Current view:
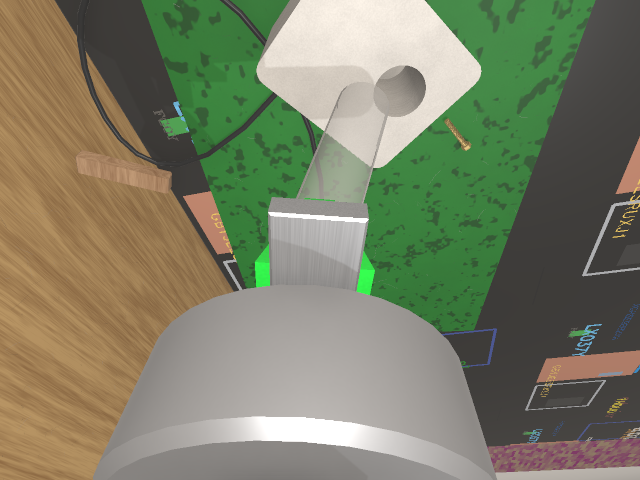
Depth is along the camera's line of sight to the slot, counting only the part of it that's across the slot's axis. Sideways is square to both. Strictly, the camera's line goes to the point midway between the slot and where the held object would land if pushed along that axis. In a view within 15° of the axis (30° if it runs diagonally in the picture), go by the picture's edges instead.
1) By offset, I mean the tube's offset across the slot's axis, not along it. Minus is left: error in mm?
-18.9 mm
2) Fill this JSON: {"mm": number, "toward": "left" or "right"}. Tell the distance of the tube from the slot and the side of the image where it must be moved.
{"mm": 18.9, "toward": "right"}
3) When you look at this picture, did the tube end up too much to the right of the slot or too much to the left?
left
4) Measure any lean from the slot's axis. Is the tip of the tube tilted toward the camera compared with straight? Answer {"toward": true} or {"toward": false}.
{"toward": true}
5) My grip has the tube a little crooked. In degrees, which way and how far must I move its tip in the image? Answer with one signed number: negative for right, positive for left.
18°
